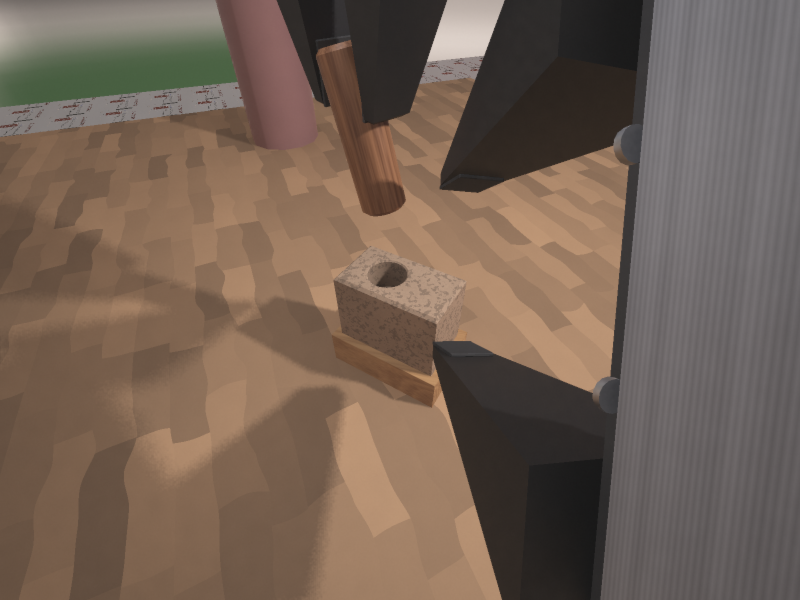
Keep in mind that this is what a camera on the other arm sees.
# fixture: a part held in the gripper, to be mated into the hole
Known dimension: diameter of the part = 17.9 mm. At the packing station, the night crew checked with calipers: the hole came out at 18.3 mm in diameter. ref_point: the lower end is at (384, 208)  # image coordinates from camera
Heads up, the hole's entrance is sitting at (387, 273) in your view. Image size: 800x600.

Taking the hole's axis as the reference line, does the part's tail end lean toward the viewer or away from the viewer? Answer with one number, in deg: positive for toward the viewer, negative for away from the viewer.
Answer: -10
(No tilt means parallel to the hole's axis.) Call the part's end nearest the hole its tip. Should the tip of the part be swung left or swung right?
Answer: It should be swung left.
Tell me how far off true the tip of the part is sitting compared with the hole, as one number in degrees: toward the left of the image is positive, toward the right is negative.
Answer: -13°
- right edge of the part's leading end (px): (402, 203)
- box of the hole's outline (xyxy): [367, 260, 407, 286]
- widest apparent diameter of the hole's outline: 40 px
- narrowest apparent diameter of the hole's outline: 26 px
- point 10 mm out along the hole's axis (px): (386, 255)
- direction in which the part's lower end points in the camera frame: [0.22, 0.80, 0.56]
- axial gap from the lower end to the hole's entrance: 33 mm
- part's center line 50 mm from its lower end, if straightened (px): (380, 61)
